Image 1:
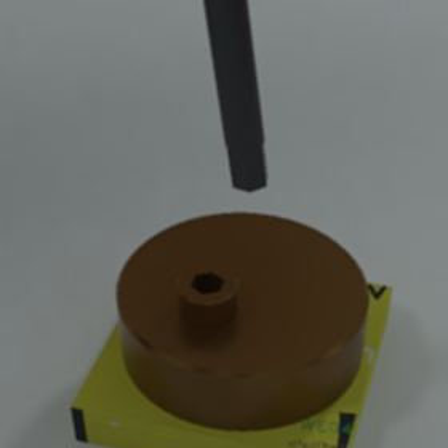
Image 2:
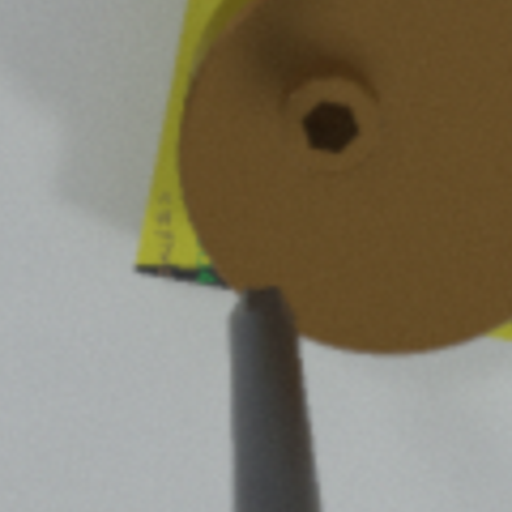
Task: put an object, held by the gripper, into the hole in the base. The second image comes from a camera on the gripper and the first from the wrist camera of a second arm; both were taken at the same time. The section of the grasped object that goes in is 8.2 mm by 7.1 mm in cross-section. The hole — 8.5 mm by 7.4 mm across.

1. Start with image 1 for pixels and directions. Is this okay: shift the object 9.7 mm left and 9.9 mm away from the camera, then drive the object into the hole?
Not yet. Tilt the object's back end 7° right and 3° toward the camera, pivoting on its tip. Twist it 12° clockwise, as seen from its back end. Then make that move, and push it straight in.
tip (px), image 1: [250, 183]
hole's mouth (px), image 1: [207, 283]
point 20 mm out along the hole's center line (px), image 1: [205, 215]
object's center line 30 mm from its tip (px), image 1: [231, 46]
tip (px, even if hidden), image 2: [262, 314]
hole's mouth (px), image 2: [330, 127]
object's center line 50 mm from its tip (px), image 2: [276, 488]
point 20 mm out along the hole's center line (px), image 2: [333, 182]
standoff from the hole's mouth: 35.9 mm
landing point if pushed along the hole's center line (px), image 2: [266, 198]
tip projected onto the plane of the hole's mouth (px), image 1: [249, 311]
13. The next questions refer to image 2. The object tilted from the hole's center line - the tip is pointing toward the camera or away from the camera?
away
